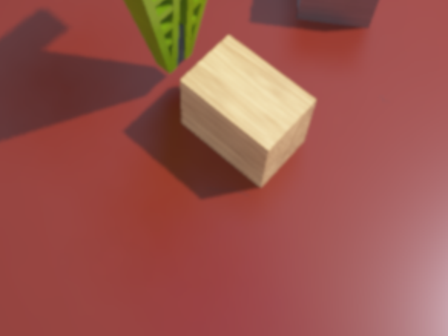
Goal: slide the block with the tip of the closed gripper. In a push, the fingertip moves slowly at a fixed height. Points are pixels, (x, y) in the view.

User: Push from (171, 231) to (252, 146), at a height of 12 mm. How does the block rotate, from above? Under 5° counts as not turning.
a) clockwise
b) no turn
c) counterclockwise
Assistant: c
